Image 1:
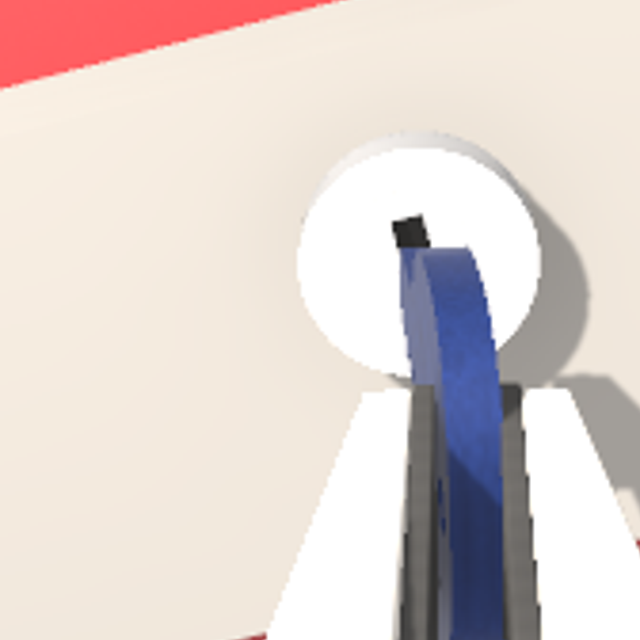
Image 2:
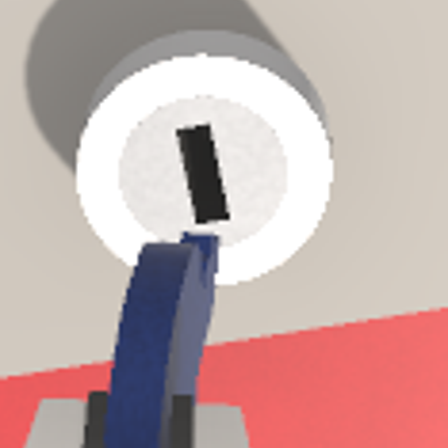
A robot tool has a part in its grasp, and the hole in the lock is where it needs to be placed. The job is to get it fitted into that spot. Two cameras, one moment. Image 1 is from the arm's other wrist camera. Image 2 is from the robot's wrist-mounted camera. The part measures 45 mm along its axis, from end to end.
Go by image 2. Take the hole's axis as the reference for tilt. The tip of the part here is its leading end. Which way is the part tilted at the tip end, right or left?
Right
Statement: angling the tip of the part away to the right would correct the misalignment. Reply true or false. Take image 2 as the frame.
false
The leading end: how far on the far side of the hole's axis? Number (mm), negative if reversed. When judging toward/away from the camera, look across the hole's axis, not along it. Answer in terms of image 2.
1.9
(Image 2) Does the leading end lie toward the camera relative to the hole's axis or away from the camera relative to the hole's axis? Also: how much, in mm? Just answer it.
Away, 1.9 mm
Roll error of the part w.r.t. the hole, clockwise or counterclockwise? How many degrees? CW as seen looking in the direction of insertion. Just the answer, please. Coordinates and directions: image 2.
Clockwise, 14 deg
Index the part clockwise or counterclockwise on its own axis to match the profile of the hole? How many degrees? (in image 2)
Counterclockwise, 14 deg
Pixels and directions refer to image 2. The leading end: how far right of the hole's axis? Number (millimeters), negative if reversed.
0.5
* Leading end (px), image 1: (414, 284)
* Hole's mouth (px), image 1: (419, 264)
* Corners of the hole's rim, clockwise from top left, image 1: (390, 222), (422, 213), (448, 306), (416, 314)
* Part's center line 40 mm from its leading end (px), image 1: (468, 504)
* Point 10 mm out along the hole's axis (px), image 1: (420, 303)
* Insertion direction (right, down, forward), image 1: [-0.04, -0.29, 0.96]
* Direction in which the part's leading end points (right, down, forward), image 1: [-0.12, -0.30, 0.95]
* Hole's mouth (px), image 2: (203, 174)
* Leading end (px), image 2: (203, 248)
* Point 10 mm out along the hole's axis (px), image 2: (199, 225)
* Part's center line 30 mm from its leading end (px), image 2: (156, 425)
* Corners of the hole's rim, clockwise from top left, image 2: (175, 129), (210, 123), (230, 219), (196, 224)
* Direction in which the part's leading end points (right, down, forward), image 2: [0.20, -0.51, 0.83]
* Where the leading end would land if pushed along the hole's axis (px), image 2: (207, 195)
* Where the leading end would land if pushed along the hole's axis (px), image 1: (413, 244)
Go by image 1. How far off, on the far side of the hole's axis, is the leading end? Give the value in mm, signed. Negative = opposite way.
-1.9
